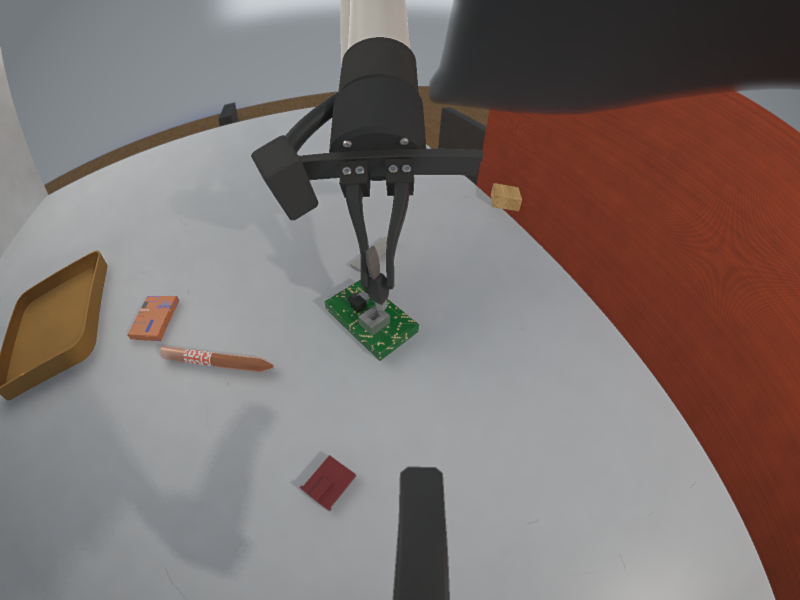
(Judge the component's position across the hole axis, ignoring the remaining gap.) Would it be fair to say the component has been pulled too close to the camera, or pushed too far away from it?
pushed
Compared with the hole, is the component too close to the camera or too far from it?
Too far
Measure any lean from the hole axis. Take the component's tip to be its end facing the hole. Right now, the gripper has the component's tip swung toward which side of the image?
Right
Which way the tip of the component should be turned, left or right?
It should be turned to the left.
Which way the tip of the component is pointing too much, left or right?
It points too much to the right.
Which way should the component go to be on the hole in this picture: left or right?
left
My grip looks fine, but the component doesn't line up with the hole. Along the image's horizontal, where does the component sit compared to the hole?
To the right of it.
